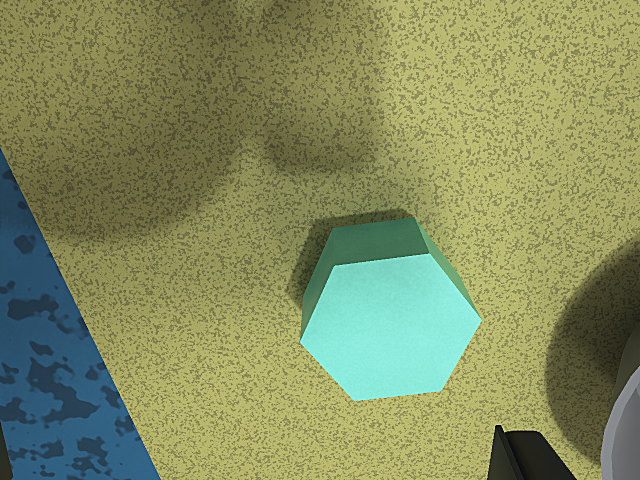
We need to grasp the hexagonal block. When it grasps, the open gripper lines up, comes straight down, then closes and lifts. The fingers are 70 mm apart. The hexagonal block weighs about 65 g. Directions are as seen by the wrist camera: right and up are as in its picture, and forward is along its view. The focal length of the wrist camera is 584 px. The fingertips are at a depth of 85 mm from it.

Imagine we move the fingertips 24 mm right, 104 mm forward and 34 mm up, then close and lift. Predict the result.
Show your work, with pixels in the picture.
Open fingertips: (254, 228) and (472, 231)
Their height above the table: 19 mm
Way in: clear.
The fingers overlap it by 13 mm from their tips.
They only catch its edge, so the first finger pushes it aside.
Answer: A finger catches its edge, and pushes it aside.
